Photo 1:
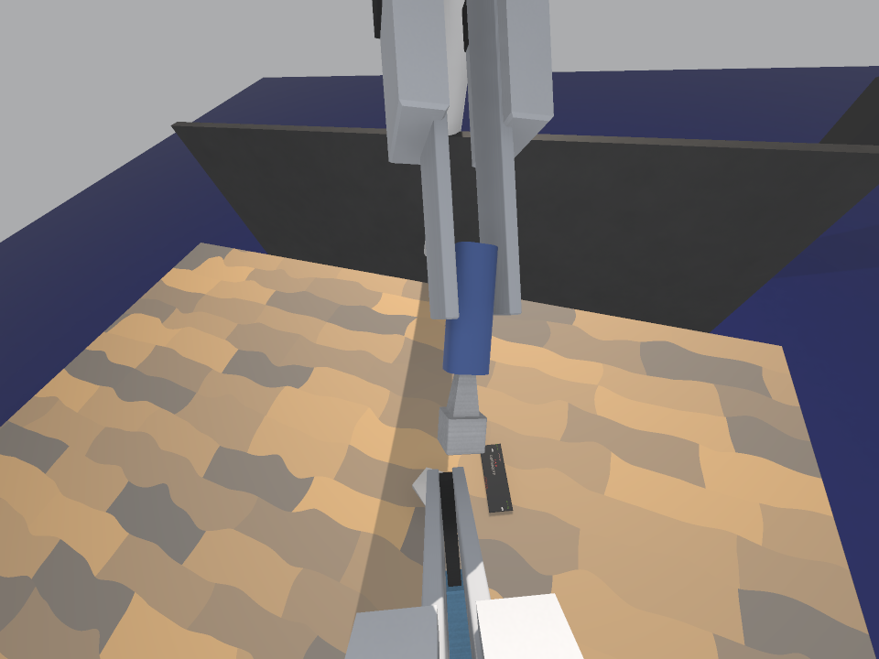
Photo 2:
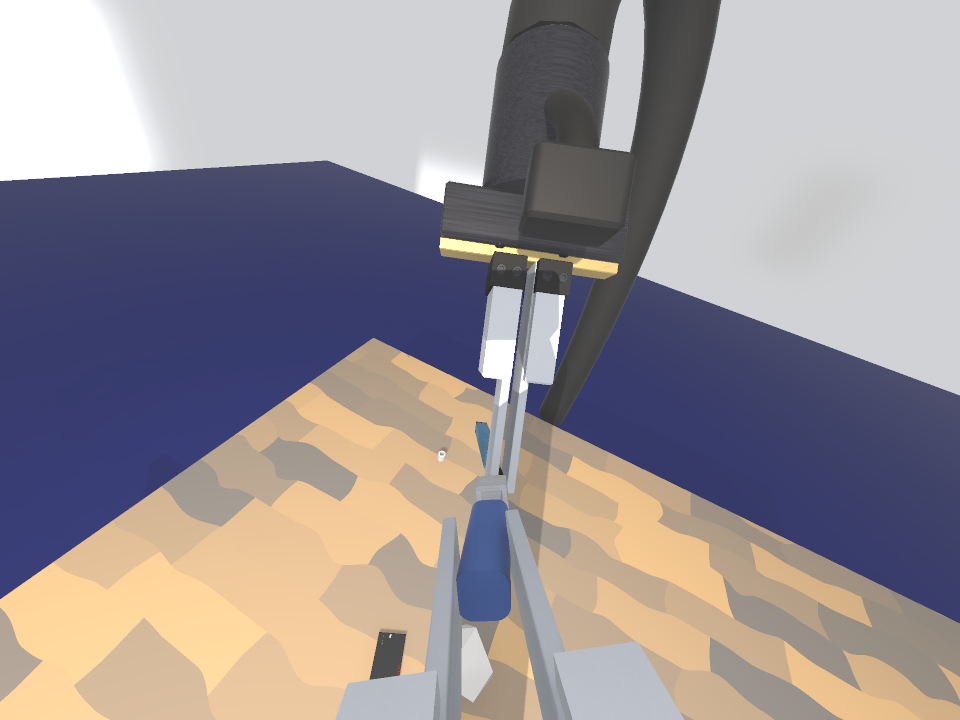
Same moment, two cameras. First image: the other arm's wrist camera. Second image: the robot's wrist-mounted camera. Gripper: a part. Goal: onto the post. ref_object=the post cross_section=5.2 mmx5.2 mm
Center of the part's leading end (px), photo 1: (460, 446)
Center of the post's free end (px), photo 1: (445, 476)
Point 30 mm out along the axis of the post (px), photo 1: (439, 398)
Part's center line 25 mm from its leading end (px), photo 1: (464, 378)
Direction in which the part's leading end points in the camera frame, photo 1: [-0.07, 1.00, 0.04]
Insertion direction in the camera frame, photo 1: [0.08, 0.99, 0.08]
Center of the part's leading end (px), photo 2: (493, 489)
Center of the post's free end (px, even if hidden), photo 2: (501, 486)
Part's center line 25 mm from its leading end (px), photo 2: (490, 514)
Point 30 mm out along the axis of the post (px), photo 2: (510, 512)
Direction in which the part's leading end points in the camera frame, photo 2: [0.08, -0.02, 1.00]
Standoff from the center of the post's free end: 12.6 mm
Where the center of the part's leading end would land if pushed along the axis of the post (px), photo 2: (490, 480)
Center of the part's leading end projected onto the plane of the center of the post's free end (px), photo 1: (462, 479)
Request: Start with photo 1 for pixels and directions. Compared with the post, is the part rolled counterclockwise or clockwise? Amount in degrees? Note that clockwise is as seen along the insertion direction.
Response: 12.8° counterclockwise
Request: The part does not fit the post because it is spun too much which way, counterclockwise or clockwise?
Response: counterclockwise
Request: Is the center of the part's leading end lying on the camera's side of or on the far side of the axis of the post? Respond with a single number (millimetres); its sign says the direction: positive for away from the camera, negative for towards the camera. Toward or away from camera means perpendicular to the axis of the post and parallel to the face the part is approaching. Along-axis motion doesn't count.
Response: -2.8
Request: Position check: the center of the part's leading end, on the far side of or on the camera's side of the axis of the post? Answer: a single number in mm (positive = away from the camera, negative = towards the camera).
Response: -2.8
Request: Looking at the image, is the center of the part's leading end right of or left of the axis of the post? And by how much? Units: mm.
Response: 6.1 mm right
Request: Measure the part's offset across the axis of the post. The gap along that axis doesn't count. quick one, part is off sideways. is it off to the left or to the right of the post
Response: to the right
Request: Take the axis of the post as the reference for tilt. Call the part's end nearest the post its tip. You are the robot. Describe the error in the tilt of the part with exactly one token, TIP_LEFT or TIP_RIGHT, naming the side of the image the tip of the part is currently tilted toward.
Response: TIP_LEFT
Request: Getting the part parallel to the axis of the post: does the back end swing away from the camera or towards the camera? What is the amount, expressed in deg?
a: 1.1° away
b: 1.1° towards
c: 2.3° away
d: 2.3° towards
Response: d
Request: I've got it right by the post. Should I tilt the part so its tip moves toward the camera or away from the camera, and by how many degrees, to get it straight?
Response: Tip away from the camera, 2.3°
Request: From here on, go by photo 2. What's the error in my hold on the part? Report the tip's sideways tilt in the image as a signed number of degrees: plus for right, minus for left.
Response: 8.5°
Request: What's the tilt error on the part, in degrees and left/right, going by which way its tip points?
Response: 8.5° right
